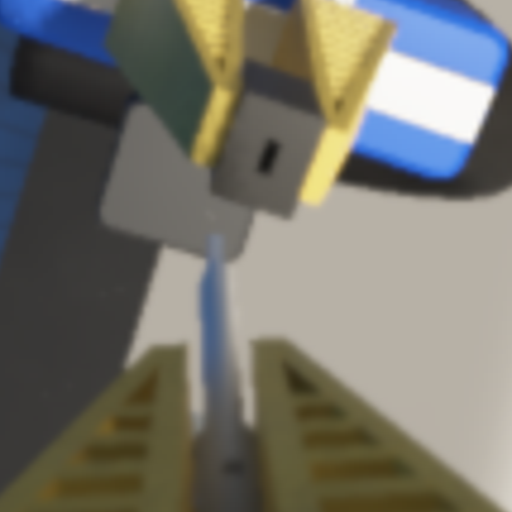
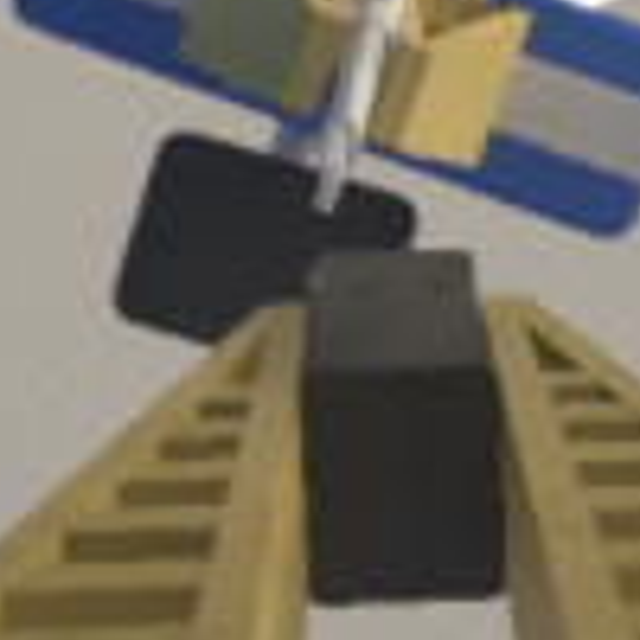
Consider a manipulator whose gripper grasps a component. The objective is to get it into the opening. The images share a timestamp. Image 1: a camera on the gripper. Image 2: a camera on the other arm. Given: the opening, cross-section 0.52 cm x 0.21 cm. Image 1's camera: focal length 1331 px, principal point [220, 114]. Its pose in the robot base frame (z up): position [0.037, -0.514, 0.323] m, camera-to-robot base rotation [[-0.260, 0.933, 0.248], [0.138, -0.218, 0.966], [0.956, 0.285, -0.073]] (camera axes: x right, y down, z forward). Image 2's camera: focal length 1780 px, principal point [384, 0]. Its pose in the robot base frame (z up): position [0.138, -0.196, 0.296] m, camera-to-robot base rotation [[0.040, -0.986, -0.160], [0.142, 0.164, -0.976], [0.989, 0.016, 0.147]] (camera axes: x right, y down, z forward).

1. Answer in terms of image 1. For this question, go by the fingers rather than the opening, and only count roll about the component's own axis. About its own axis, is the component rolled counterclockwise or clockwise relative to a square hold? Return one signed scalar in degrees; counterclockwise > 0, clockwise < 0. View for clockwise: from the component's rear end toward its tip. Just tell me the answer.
-9
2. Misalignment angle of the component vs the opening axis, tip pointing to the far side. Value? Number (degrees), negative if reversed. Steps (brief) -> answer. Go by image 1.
If it were straight, the component would be seen about 19° from end-on
It's seen about 30° from end-on
Its rear end leans 30 - 19 = 11° to the far side, so its tip points to the near side
So: -11
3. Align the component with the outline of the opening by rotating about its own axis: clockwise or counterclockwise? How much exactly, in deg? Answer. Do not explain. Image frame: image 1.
14° clockwise
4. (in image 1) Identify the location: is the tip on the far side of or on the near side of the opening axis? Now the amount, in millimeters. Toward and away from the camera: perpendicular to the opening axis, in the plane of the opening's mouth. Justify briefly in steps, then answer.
Tip at [213, 249], opening at [268, 157]
Gap along the axis ≈ 28.6 mm
Pushed straight in, it lands at [214, 185]
Its miss has a component of 24.0 px to the far side
Scale that way ≈ 6.7 px/mm
Offset = 24.0 / 6.7 = 3.6 mm
So: 3.6 mm to the far side
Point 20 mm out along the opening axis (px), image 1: [274, 197]
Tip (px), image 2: [327, 188]
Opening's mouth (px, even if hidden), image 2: [397, 348]
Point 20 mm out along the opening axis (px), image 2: [393, 277]
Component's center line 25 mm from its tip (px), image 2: [353, 95]
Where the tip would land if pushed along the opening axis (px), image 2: [318, 272]
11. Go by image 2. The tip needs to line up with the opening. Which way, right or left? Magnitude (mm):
6.4 mm right
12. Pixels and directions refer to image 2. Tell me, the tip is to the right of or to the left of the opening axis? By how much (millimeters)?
6.4 mm left
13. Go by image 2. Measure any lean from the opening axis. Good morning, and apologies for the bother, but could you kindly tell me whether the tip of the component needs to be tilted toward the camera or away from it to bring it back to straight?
Toward
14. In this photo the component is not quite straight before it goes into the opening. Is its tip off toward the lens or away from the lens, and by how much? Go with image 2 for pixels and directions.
Away from the lens, 11°
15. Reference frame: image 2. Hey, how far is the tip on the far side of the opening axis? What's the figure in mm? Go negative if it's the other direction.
-6.1
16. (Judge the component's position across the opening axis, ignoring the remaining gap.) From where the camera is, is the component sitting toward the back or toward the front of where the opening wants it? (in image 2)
front
